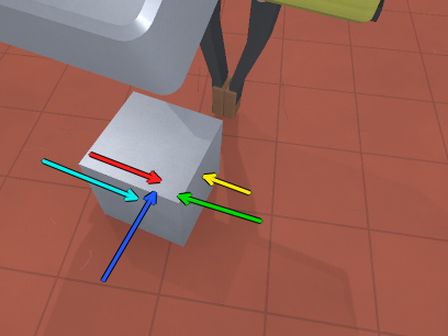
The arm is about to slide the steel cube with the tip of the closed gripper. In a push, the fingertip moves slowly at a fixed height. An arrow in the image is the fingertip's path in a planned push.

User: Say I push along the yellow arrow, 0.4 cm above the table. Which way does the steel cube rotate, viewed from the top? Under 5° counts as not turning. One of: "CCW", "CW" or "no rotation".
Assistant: CCW
